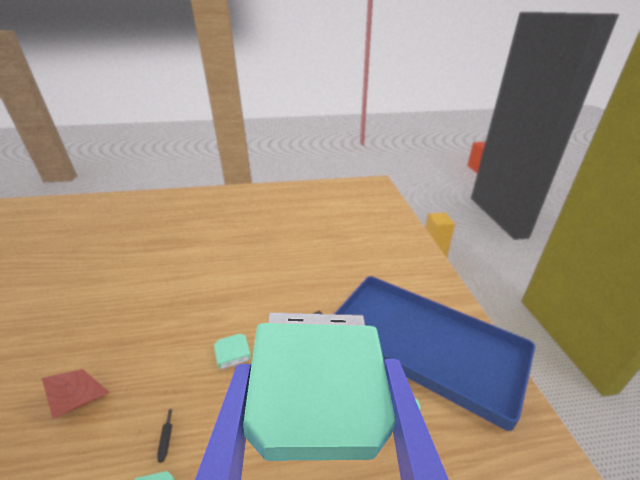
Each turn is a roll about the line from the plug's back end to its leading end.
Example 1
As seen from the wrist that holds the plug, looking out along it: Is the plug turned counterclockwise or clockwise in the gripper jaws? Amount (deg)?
clockwise, 6°
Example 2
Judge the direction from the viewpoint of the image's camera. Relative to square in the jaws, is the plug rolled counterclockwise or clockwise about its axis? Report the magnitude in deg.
clockwise, 6°
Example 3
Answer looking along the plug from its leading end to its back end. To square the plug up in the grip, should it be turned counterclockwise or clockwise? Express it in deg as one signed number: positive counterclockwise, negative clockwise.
-6
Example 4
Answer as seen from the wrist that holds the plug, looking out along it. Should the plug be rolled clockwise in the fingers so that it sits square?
no
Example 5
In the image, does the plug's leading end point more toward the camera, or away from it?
away
